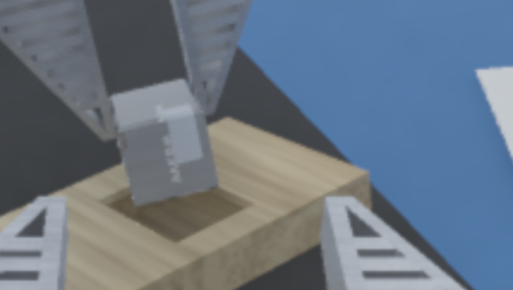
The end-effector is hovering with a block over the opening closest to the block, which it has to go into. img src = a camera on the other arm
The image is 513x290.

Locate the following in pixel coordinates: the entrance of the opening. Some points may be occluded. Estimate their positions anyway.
(174, 202)
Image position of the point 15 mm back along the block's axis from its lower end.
(157, 123)
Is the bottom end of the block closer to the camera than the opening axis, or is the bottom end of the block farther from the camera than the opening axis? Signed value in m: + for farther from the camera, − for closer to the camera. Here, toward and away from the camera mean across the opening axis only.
0.0042
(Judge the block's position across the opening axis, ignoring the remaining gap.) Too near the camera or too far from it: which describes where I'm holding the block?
Too far from it.
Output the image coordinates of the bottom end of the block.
(169, 178)
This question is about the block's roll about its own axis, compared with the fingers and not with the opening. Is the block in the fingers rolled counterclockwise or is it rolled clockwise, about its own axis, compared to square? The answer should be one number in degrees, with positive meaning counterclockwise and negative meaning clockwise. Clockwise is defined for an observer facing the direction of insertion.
0
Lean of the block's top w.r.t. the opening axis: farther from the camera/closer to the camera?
farther
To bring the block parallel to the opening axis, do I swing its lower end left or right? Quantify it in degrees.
4° left
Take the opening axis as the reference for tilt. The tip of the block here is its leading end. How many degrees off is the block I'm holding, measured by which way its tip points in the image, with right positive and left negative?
4°
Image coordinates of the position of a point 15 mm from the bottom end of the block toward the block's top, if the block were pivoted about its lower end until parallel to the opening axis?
(161, 124)
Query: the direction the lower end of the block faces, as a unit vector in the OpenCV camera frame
[0.21, 0.92, 0.33]
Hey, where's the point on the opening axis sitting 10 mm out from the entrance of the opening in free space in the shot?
(169, 166)
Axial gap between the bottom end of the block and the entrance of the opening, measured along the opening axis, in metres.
0.0048 m
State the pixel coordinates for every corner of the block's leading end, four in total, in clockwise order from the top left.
(127, 169), (198, 152), (215, 188), (138, 206)
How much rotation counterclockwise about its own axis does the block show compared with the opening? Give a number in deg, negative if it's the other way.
-29
